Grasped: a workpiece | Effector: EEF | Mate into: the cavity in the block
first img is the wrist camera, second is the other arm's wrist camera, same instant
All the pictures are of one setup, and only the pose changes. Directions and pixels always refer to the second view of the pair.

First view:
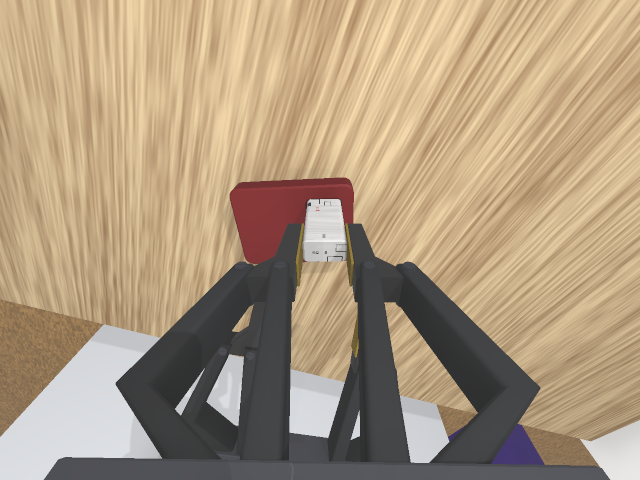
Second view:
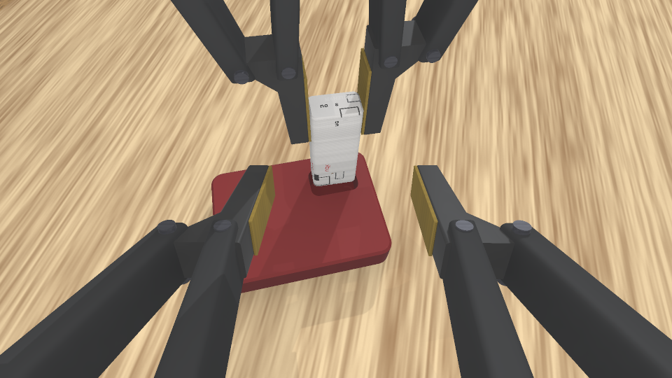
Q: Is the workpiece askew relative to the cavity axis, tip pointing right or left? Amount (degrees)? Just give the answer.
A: left, 0.5°

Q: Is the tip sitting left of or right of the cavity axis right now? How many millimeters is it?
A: left, 0.3 mm

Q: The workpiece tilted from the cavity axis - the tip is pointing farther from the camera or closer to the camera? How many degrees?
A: farther, 0.2°

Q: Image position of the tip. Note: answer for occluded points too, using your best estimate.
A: (332, 174)

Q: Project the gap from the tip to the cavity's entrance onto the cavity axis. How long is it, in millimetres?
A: 2.0 mm

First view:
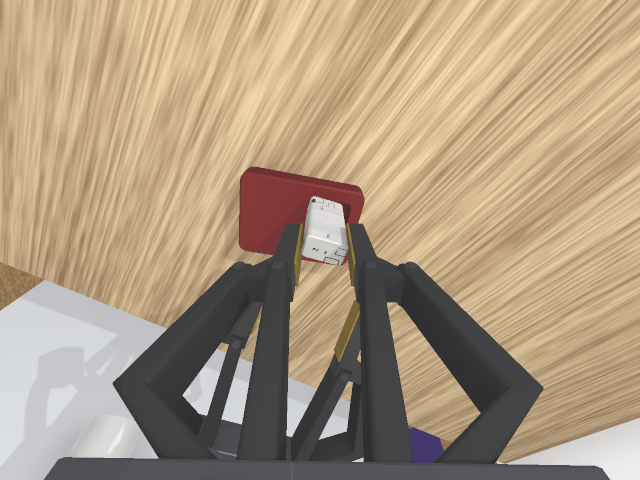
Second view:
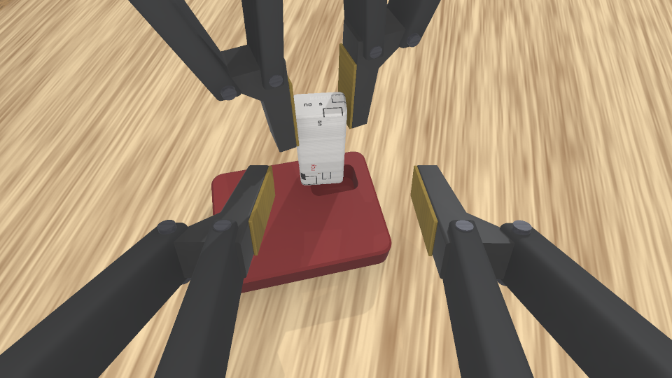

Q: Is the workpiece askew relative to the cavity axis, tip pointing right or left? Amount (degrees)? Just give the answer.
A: 0.0°

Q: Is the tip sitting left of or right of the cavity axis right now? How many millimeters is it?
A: left, 6.0 mm

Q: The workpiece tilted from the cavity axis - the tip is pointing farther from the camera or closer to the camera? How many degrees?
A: 0.0°

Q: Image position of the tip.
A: (321, 174)

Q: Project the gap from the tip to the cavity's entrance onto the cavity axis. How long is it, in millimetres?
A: 2.5 mm

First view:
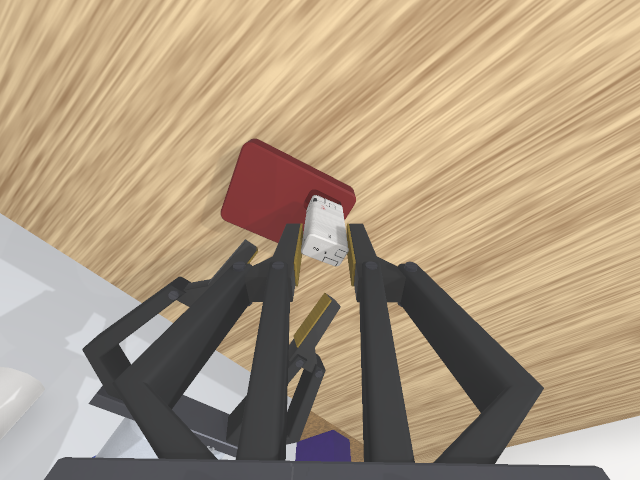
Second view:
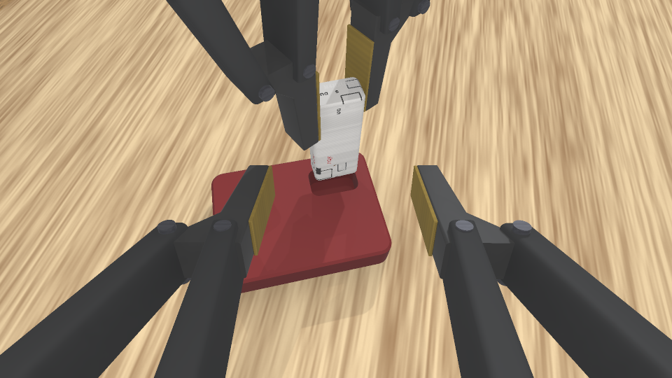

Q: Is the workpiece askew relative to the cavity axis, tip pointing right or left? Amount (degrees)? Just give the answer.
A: 0.0°

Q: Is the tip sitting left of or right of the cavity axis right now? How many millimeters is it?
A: right, 0.2 mm

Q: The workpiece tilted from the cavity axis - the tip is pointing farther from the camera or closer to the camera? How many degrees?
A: 0.0°

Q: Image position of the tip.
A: (333, 166)

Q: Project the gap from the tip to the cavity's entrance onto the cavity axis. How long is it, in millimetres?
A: 8.7 mm

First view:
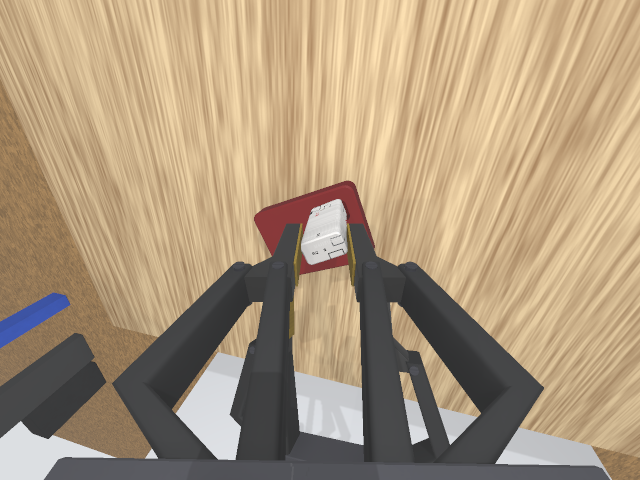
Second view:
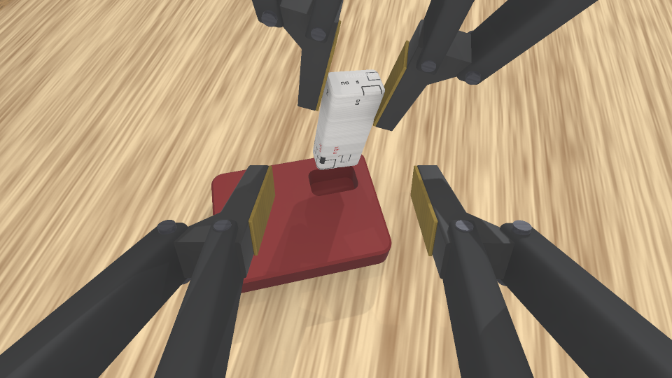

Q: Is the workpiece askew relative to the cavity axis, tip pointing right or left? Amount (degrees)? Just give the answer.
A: left, 8.0°

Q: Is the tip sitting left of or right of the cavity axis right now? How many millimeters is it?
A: right, 0.9 mm

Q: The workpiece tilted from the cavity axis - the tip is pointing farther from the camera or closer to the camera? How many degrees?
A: farther, 1.0°

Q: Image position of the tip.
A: (335, 157)

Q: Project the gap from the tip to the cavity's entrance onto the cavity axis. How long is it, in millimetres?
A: 11.8 mm

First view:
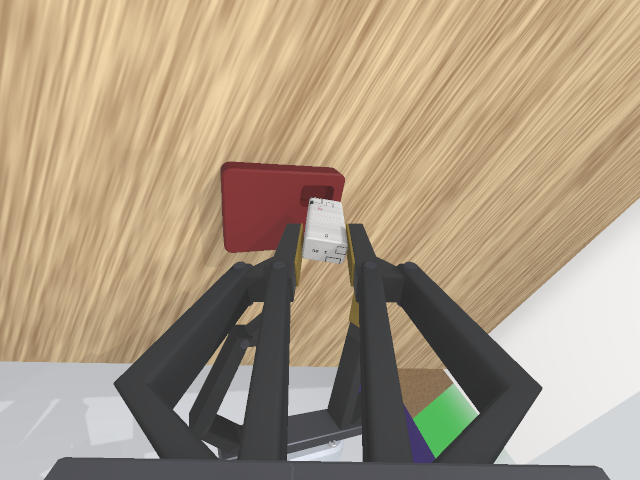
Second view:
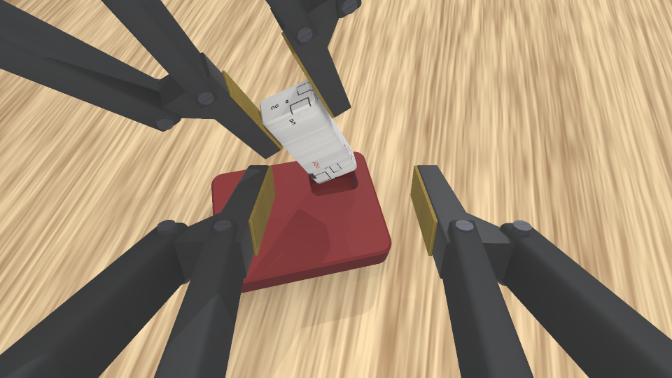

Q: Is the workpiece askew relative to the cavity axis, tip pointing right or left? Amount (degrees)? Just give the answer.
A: right, 21.2°

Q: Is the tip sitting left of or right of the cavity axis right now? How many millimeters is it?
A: right, 0.6 mm

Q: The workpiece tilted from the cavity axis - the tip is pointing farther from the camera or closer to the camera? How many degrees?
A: farther, 5.1°

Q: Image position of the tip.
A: (334, 166)

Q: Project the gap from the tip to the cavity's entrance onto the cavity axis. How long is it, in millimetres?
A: 14.6 mm

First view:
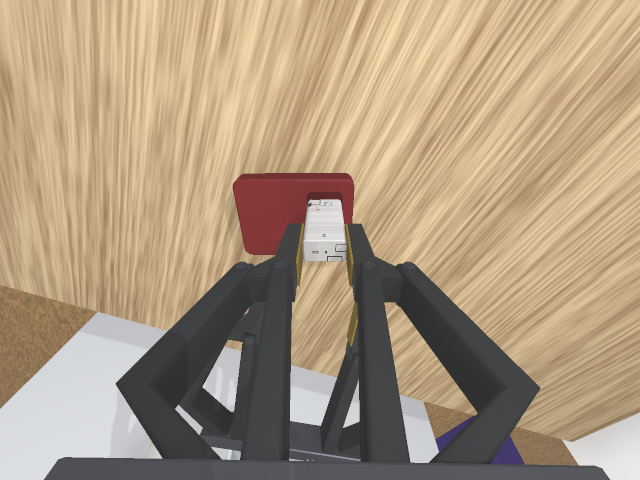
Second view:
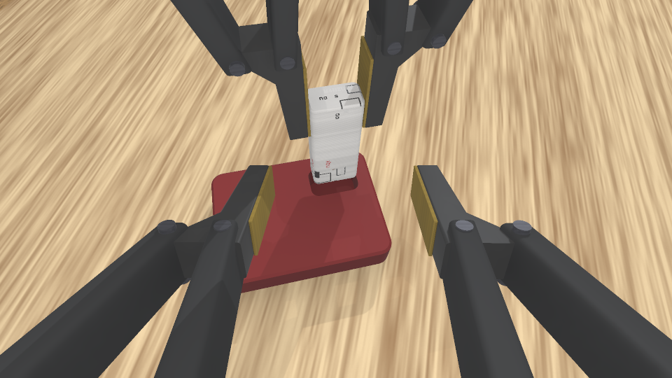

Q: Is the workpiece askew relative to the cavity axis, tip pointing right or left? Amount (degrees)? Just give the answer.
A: 0.0°

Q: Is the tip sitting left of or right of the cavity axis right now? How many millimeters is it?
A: 0.0 mm

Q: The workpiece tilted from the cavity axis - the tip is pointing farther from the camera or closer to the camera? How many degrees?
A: 0.0°

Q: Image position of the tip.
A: (333, 170)

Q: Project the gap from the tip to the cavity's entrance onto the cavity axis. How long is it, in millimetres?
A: 8.4 mm
